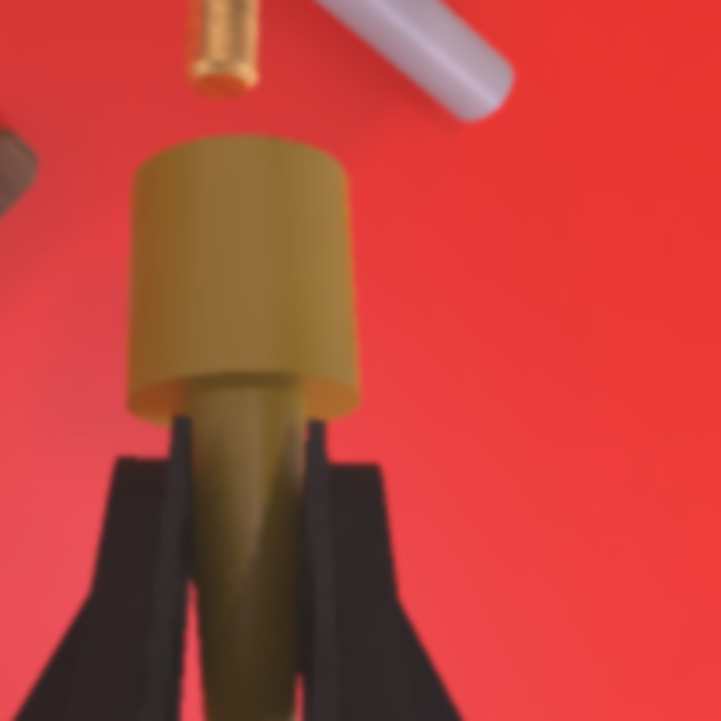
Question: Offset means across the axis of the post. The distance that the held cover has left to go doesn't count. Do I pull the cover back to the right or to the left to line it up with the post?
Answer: left
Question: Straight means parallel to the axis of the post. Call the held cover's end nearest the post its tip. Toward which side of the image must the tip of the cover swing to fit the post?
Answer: Right
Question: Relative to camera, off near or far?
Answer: Far
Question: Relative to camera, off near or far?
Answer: Far
